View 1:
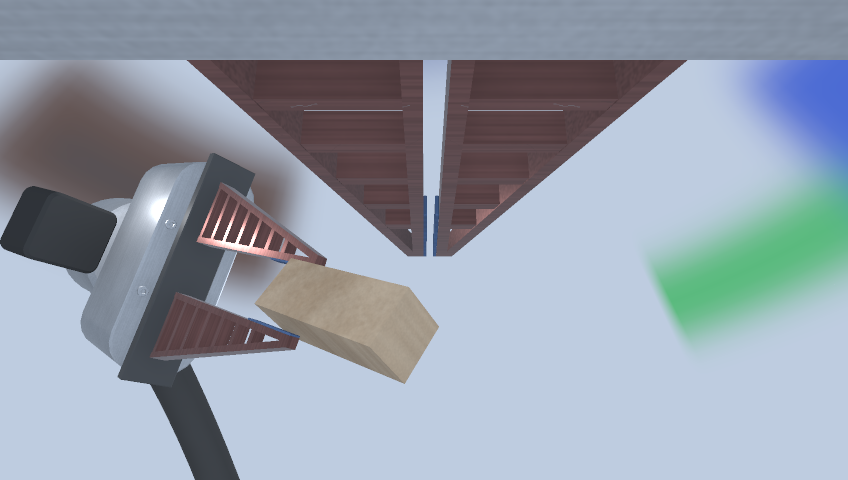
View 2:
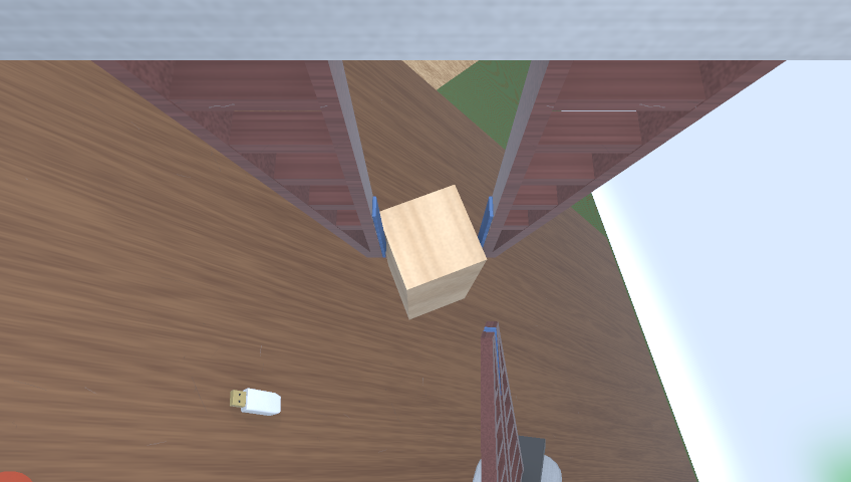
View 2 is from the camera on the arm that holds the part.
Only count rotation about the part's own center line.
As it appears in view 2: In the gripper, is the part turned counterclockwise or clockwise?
Counterclockwise
